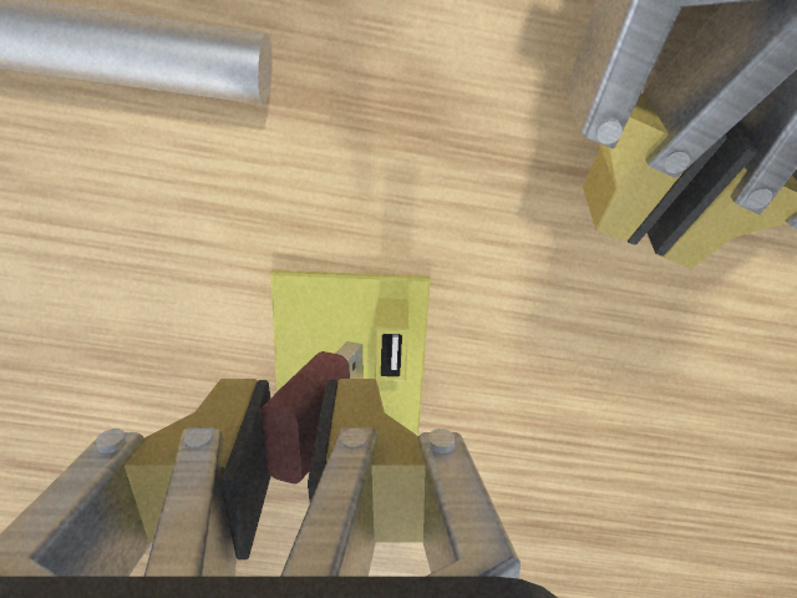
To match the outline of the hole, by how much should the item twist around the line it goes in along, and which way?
Clockwise, 3°.
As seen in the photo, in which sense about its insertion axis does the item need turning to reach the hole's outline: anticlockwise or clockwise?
clockwise
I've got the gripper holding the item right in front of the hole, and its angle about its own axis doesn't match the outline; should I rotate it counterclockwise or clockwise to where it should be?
Rotate it 3° clockwise.
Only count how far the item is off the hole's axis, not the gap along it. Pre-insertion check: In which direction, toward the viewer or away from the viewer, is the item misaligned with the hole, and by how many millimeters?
Away from the viewer, 2 mm
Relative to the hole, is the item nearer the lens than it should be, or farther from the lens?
Farther
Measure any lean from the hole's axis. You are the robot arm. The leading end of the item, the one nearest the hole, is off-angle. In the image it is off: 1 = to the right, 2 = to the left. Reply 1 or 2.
1
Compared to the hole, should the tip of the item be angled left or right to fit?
Left.
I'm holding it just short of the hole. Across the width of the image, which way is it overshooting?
To the left.
